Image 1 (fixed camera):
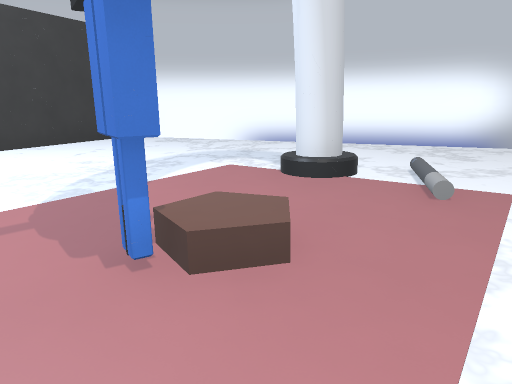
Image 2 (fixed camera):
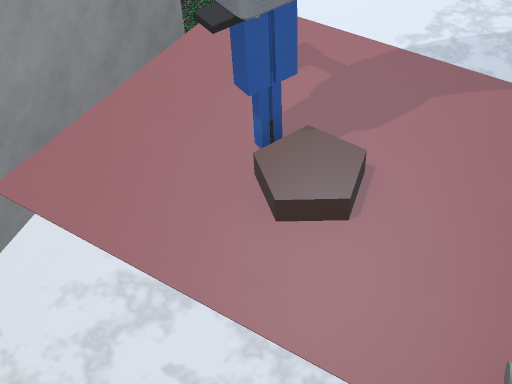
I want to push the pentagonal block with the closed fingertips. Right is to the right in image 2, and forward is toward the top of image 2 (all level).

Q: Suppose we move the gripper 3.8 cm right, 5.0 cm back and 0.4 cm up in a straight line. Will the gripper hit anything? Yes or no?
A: Yes
